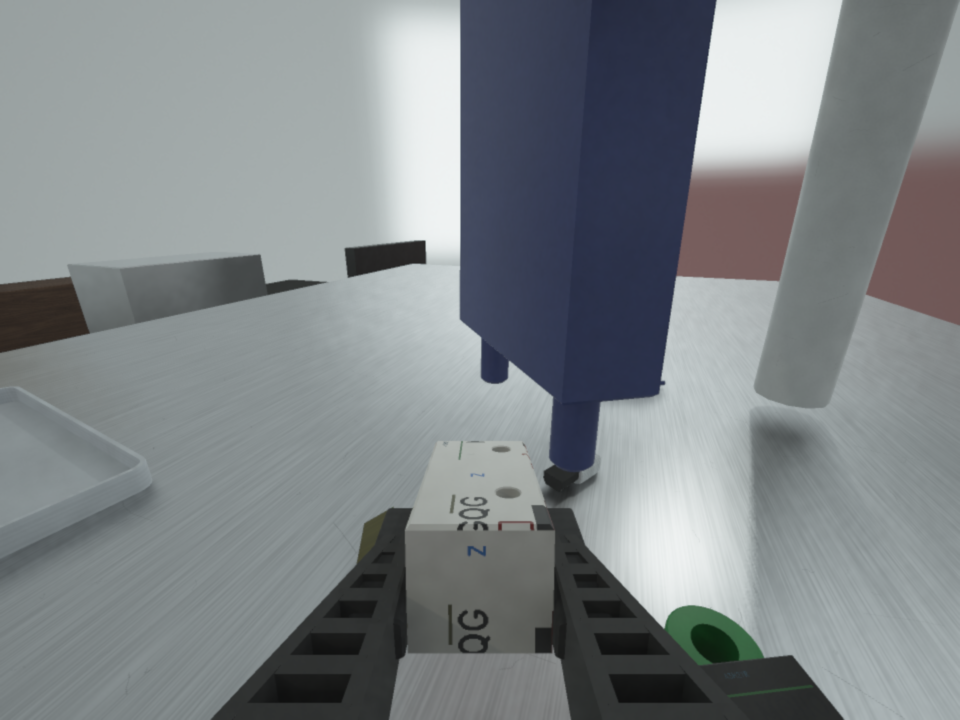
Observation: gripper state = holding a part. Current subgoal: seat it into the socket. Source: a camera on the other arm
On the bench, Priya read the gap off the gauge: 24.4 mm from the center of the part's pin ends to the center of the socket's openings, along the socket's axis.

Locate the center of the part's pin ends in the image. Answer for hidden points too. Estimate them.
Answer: [523, 412]

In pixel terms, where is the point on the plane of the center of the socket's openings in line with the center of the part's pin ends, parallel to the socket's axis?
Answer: [521, 573]

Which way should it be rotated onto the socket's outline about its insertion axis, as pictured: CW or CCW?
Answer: CW

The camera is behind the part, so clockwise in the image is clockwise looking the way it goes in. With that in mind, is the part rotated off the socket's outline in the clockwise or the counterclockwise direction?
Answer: It's rotated off in the counterclockwise direction.

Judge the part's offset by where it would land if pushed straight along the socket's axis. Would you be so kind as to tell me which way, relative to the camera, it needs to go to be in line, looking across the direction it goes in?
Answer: Away from the camera

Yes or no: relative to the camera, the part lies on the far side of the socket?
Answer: No

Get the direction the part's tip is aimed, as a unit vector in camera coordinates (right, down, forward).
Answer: [-0.01, 0.96, 0.27]

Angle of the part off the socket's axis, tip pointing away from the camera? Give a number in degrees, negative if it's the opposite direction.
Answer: +9

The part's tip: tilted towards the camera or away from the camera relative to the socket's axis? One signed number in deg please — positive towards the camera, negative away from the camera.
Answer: -9

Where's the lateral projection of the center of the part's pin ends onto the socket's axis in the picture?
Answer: [504, 371]

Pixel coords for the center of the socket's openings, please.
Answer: [504, 467]

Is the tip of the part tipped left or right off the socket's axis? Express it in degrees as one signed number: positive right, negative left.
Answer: -2

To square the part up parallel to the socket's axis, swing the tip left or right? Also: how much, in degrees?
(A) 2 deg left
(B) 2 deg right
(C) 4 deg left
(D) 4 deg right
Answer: B

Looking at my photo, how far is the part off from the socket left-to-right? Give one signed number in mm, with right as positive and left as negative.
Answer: +3 mm

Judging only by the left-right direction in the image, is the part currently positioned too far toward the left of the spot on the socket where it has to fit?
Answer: No

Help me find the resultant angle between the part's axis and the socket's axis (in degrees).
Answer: 10
